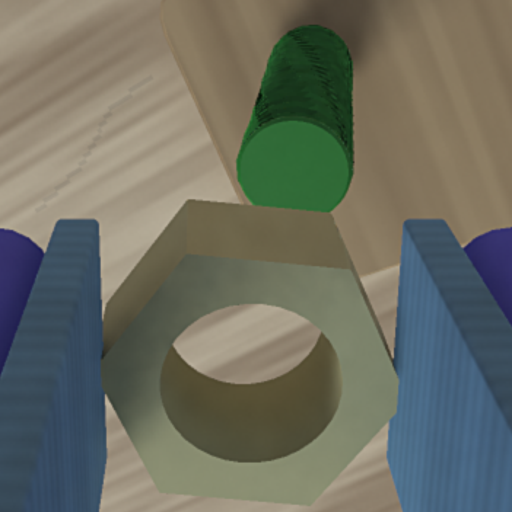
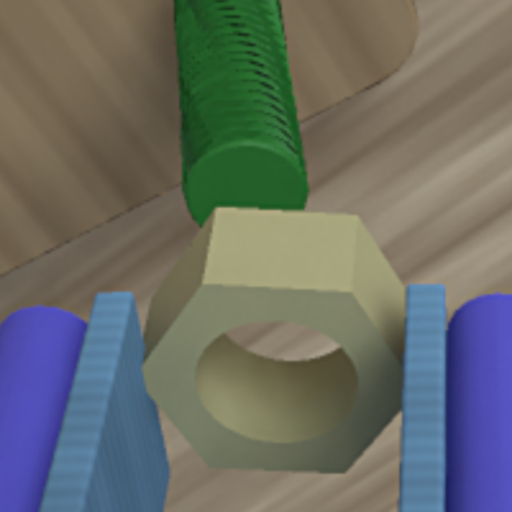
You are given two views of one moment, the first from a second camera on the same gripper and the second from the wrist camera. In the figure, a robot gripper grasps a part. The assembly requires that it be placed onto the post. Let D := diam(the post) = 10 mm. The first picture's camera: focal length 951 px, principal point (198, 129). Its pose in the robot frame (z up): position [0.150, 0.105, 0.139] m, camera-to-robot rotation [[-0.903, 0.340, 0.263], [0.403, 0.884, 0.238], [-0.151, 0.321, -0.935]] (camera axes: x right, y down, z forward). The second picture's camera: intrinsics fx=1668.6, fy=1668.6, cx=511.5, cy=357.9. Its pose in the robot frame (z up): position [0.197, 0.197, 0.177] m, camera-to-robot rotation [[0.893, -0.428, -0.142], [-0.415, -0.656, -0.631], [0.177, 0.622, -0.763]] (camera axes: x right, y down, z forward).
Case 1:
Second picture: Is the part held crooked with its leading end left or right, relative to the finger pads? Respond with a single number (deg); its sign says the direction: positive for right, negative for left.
0

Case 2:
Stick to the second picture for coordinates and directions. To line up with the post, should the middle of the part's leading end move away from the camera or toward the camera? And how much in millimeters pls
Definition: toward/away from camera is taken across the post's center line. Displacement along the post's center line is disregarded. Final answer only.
away, 3 mm

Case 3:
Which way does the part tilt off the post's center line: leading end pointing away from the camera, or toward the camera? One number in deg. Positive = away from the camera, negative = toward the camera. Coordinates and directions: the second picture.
-1

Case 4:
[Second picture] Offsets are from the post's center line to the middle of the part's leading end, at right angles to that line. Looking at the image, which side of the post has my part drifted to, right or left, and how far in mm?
Right, 2 mm

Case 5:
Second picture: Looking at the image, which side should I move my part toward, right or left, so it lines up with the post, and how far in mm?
Left, 2 mm

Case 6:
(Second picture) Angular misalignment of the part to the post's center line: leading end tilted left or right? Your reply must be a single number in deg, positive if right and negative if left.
9

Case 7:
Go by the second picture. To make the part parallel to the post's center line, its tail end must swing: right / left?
right
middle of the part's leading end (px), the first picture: (244, 314)
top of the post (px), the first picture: (293, 171)
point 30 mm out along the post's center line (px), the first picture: (262, 371)
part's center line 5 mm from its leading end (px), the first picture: (248, 354)
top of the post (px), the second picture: (246, 195)
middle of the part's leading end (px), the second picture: (287, 302)
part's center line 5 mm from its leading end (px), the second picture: (281, 349)
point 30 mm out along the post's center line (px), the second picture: (271, 447)
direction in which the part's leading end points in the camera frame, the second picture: [-0.03, -0.65, 0.76]
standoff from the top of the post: 19 mm
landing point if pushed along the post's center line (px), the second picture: (269, 159)
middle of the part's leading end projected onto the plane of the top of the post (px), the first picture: (267, 204)

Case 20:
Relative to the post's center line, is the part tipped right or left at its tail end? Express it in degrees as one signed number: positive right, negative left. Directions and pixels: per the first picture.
8

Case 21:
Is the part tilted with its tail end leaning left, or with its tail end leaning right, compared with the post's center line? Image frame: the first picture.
right
